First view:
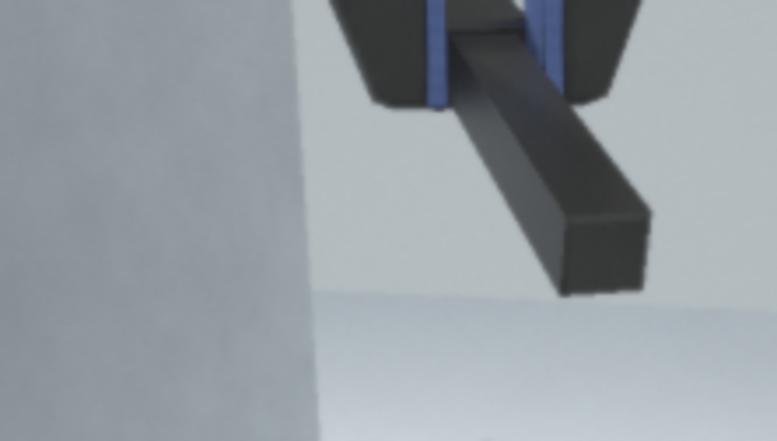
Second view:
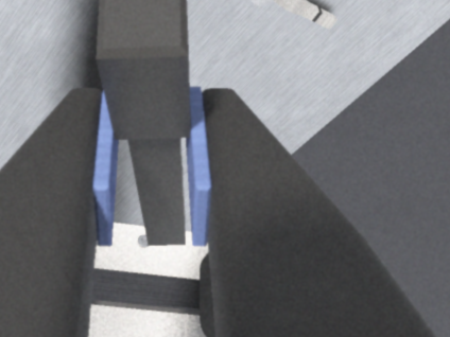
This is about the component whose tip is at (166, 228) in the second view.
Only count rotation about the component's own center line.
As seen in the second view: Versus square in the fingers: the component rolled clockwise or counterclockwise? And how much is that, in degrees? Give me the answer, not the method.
0°

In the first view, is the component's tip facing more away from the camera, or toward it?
toward
